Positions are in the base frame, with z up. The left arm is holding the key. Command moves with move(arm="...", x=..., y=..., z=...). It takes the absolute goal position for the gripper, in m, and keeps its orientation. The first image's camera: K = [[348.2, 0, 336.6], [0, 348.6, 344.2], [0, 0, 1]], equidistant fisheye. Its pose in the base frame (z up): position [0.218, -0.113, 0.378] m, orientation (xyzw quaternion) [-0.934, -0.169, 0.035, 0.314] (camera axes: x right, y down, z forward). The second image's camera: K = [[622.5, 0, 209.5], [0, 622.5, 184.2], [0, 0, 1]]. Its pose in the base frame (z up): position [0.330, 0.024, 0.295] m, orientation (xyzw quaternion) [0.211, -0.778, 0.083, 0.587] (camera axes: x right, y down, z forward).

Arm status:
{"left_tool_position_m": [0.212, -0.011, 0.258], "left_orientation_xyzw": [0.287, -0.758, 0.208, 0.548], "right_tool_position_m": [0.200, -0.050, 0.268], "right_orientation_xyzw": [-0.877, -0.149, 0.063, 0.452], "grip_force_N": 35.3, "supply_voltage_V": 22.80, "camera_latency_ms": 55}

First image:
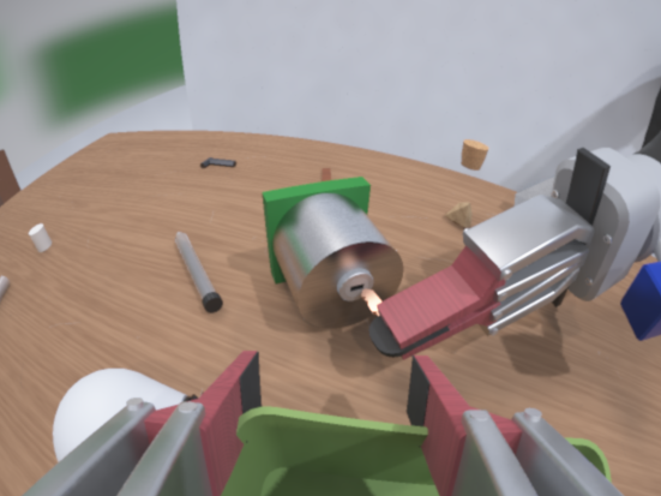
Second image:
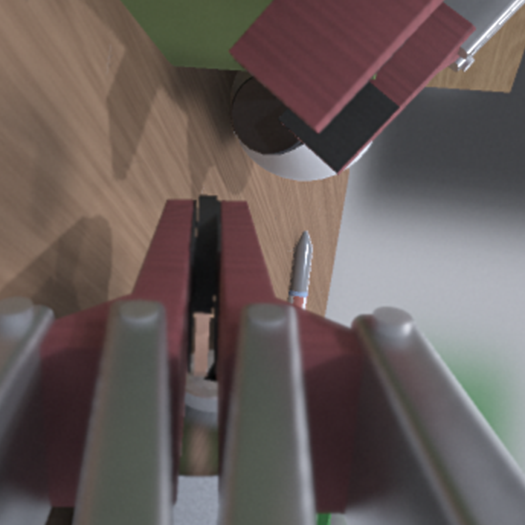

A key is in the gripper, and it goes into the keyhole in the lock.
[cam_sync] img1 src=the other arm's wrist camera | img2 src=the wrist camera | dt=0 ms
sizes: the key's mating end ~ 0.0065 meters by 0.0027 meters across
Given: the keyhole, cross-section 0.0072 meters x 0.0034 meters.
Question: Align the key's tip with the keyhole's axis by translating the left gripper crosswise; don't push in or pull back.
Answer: move(arm="left", x=0.209, y=-0.013, z=0.260)
